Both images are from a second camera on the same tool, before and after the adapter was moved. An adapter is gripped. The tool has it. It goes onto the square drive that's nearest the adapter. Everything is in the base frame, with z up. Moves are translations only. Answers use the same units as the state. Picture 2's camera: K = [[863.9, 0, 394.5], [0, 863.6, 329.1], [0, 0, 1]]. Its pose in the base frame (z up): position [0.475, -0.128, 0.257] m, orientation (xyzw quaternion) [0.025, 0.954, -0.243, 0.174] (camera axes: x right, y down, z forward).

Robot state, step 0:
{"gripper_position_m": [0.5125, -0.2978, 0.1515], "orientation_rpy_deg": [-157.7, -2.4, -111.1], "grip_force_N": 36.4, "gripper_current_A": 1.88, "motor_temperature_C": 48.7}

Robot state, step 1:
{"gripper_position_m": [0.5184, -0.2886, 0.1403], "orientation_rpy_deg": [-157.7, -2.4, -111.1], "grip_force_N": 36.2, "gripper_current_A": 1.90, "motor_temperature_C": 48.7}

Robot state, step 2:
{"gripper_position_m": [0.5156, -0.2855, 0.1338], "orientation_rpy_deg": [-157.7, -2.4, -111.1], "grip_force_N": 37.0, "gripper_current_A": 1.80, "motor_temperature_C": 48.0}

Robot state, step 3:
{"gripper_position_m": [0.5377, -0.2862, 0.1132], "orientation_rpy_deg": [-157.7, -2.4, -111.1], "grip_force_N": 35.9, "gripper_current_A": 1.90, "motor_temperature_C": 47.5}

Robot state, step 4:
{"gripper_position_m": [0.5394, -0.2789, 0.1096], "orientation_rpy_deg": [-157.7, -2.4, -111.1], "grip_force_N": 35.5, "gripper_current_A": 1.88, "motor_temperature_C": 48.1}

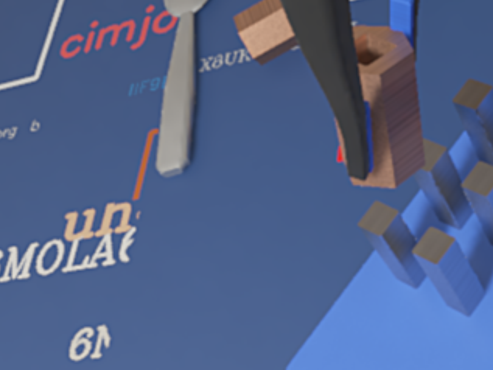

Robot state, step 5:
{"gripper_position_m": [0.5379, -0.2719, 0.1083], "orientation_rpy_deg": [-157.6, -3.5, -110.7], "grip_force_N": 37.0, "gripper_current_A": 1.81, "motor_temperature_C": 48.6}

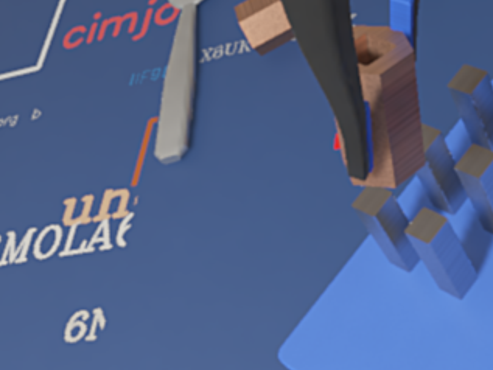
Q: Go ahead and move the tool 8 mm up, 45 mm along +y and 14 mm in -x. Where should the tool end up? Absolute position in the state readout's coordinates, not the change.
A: [0.5239, -0.2269, 0.1163]

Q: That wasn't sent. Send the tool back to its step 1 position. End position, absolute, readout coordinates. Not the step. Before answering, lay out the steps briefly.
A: Now at [0.5379, -0.2719, 0.1083]
Move by [-0.0195, -0.0167, 0.0320]
x: 0.5379 - 0.0195 = 0.5184
y: -0.2719 - 0.0167 = -0.2886
z: 0.1083 + 0.0320 = 0.1403
Final answer: [0.5184, -0.2886, 0.1403]

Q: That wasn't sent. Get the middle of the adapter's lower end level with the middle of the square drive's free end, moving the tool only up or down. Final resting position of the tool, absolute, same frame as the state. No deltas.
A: [0.5379, -0.2719, 0.0778]
